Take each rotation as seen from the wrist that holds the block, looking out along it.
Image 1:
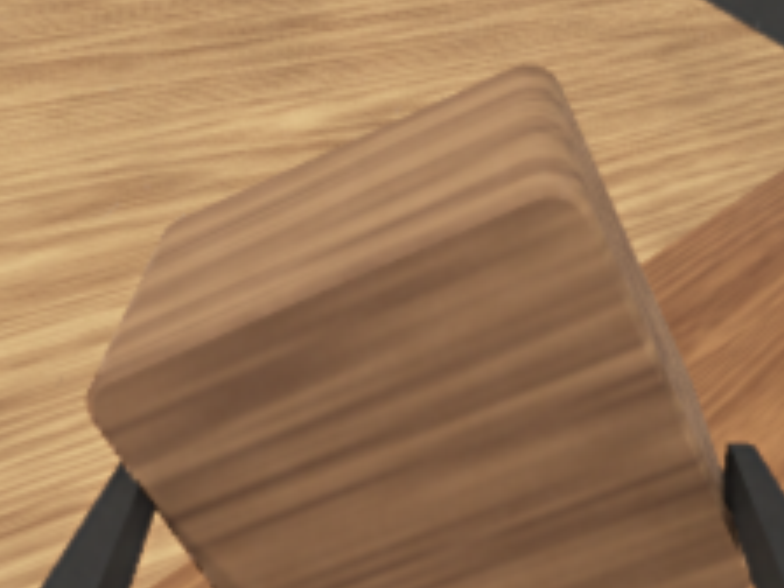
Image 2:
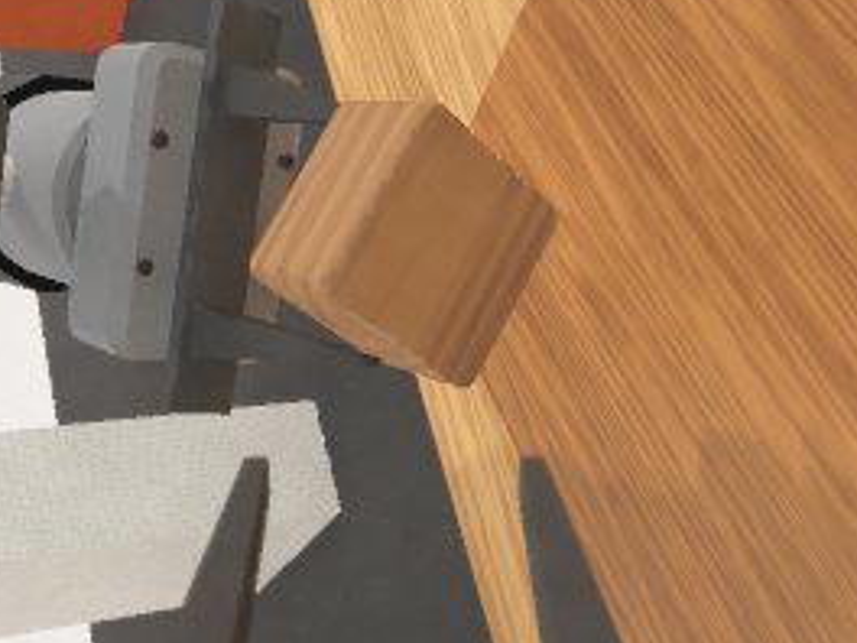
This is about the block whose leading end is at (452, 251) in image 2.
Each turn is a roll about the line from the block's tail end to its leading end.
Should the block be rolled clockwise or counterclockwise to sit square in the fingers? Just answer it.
Clockwise

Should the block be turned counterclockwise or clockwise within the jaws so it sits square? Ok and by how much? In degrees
Clockwise, 25°

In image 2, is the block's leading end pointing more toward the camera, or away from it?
Toward
